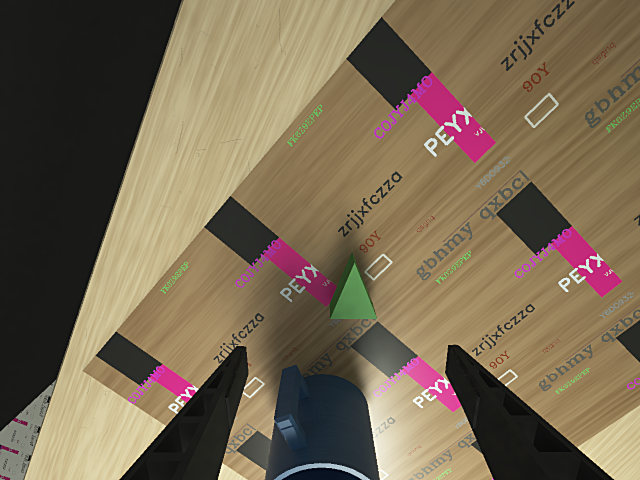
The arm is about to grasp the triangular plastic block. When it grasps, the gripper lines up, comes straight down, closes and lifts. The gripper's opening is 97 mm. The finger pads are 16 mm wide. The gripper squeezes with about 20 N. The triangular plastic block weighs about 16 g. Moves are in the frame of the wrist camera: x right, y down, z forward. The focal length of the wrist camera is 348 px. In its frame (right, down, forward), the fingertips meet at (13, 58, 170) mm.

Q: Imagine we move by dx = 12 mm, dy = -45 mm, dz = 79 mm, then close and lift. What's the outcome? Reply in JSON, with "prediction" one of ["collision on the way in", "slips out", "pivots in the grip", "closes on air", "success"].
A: {"prediction": "success"}

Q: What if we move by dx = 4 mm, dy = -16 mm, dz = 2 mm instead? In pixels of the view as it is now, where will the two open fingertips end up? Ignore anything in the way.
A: (255, 327) and (452, 326)

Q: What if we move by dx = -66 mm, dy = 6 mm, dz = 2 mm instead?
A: (114, 370) and (310, 369)
